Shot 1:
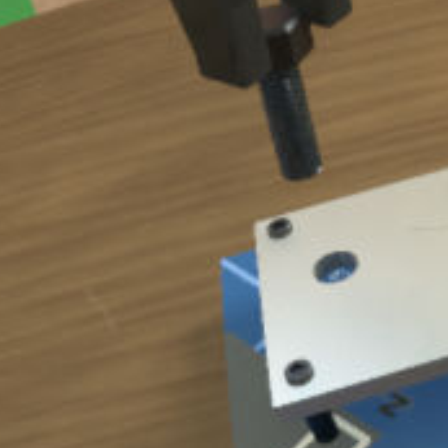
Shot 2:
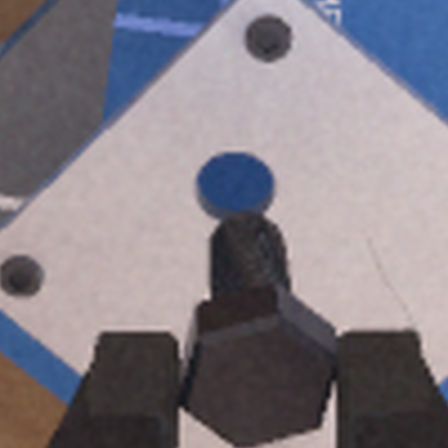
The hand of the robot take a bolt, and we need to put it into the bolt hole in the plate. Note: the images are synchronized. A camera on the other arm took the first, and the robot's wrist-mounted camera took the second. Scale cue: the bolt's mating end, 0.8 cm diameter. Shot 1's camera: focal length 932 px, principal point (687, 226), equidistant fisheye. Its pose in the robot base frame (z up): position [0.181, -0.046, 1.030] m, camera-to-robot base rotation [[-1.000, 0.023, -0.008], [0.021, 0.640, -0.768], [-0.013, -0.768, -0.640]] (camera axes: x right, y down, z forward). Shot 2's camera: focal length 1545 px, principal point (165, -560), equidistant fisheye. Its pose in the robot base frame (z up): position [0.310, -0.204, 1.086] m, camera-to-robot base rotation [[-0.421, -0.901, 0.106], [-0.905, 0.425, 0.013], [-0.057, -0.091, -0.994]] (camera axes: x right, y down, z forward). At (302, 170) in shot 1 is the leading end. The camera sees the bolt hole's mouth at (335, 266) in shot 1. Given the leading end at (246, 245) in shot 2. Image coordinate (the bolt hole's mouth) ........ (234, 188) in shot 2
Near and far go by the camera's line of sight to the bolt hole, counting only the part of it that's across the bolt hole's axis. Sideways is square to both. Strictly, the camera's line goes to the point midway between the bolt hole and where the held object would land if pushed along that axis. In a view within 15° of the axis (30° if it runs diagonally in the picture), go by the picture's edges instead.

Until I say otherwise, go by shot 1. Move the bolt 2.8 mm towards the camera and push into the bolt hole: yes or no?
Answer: Yes. It's already straight, so go ahead.
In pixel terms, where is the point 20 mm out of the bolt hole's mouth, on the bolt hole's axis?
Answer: (308, 184)
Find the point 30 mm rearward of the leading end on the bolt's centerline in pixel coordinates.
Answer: (265, 19)
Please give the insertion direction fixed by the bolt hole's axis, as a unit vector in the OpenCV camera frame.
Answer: [0.01, 0.77, 0.64]
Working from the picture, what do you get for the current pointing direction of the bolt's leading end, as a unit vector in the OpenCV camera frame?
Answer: [0.00, 0.79, 0.61]
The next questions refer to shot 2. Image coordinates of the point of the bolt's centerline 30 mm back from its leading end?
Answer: (259, 387)
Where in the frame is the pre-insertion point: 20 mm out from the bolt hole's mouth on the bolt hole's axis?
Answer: (232, 259)
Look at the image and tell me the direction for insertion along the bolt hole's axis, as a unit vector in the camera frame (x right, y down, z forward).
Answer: [0.06, 0.09, 0.99]
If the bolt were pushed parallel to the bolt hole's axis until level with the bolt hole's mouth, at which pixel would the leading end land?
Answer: (248, 169)
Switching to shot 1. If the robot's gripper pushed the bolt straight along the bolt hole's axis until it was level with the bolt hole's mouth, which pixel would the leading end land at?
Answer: (331, 259)
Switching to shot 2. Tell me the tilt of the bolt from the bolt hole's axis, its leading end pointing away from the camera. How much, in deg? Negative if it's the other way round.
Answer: 0
